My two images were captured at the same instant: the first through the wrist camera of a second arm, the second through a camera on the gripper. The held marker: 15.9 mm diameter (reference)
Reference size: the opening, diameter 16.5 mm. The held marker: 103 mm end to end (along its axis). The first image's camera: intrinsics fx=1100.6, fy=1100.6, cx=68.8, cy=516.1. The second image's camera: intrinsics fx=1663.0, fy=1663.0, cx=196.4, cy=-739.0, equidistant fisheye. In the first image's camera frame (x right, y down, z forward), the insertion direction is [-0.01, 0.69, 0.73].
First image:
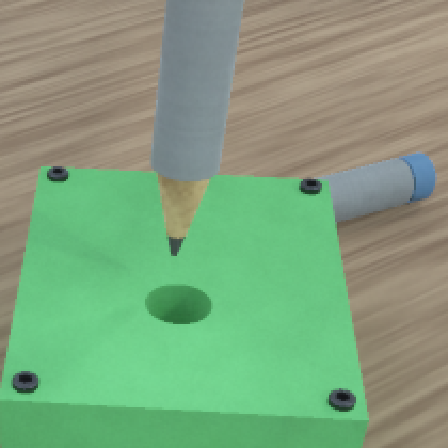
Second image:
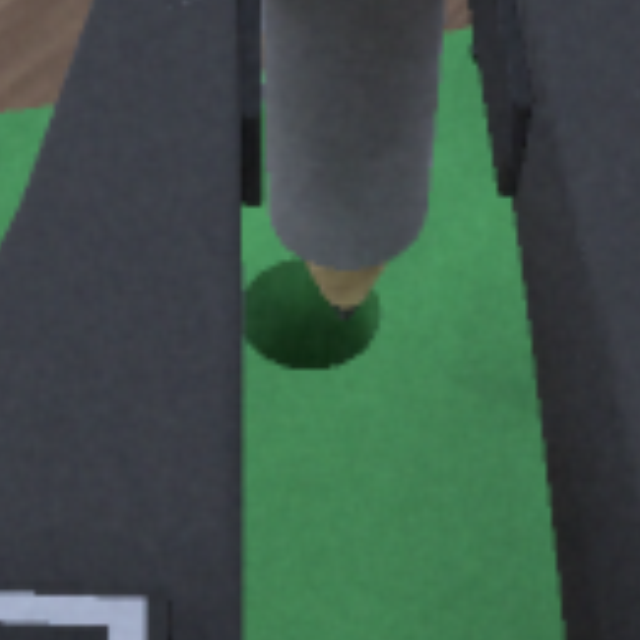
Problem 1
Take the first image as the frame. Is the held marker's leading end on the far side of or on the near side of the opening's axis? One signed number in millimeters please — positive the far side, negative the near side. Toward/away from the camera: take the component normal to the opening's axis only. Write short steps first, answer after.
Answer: The first image: lower end at [173, 254], opening at [178, 303]
The second image: lower end at [344, 314], opening at [309, 312]
Let g be the gap along the axis, d the offset away from the first image's camera, and s the offset to the right in the first image
s ≈ -2.3 mm
In the first image it looks 11.6 mm out along the axis: 0.81 g + 0.58 d = 11.6
In the second image it looks -0.1 mm out along the axis: 0.53 g - 0.83 d - 0.2 s = -0.1
Solving: g = 9.5 mm, d = 6.7 mm
=> +6.7

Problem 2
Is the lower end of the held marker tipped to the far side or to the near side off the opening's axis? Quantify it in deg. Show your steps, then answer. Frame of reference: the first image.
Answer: Lower end at [173, 254]
50 mm back along its center line: [199, 46]
If it were straight, that would be at [193, 49]
The difference has a component of 4.2 px to the far side
At about 2.06 px/mm, that's 4.2 / 2.06 = 2.0 mm
Its upper end leans asin(2.0 / 50) = 2° that way, so its lower end points to the near side
=> 2 deg to the near side

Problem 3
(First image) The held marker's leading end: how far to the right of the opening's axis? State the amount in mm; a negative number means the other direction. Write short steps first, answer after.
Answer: Lower end at [173, 254], opening at [178, 303]
Gap along the axis ≈ 9.5 mm
Pushed straight in, it lands at [170, 287]
Its miss has a component of 9.4 px left
Scale that way ≈ 4.06 px/mm
Offset = 9.4 / 4.06 = 2.3 mm
=> -2.3

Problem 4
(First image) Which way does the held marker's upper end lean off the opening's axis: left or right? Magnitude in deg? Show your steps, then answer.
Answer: Lower end at [173, 254]
50 mm back along its center line: [199, 46]
If it were straight, that would be at [193, 49]
The difference has a component of 6.0 px right
At about 4.77 px/mm, that's 6.0 / 4.77 = 1.3 mm
Its upper end leans asin(1.3 / 50) = 1° that way, so its lower end points left
=> 1 deg right
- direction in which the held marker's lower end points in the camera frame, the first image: [-0.04, 0.71, 0.70]
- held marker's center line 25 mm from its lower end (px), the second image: [348, 196]
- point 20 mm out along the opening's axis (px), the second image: [313, 219]
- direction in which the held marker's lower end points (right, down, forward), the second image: [0.05, 0.91, 0.41]
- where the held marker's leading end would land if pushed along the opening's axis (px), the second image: [341, 355]
